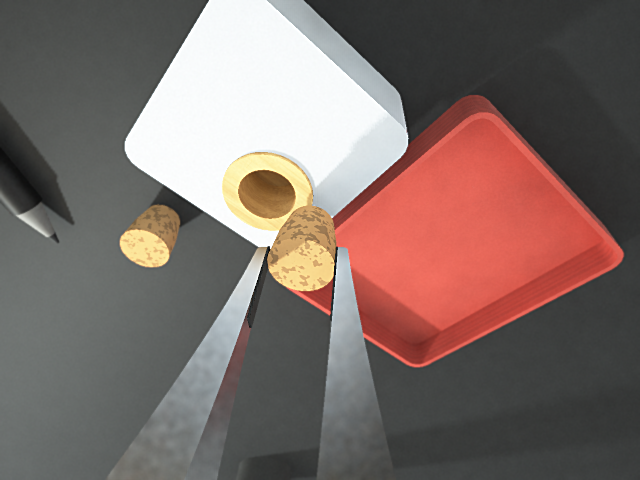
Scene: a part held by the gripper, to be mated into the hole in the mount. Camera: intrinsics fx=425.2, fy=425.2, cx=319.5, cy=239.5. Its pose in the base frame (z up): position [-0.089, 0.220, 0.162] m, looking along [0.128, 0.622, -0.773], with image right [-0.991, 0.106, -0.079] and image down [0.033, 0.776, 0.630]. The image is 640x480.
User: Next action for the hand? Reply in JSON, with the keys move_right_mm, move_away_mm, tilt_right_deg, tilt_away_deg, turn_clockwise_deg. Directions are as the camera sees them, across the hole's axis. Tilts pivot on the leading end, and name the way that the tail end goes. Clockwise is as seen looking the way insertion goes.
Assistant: {"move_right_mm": -19.9, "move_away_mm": -4.6, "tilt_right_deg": 3, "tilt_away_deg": 2, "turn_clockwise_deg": 0}

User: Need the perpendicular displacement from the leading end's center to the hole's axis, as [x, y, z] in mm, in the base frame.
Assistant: [17.2, -11.0, 0.0]

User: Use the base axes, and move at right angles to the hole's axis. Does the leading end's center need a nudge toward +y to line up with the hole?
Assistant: no

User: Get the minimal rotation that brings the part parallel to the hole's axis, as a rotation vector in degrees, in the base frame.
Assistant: [-3, -3, 0]

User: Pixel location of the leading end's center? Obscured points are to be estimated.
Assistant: (311, 224)

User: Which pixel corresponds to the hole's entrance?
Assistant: (266, 195)

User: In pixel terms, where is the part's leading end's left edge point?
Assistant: (289, 218)

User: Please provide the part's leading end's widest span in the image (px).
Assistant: 45 px

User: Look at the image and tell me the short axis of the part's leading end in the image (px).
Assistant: 37 px

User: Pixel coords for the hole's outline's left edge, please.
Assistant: (238, 188)

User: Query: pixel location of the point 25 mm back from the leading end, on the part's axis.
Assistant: (301, 264)

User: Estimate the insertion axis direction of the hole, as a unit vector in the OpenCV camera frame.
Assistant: [0.08, -0.63, 0.77]

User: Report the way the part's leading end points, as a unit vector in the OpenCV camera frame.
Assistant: [0.13, -0.59, 0.79]

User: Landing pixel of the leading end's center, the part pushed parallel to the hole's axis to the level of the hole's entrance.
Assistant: (312, 215)
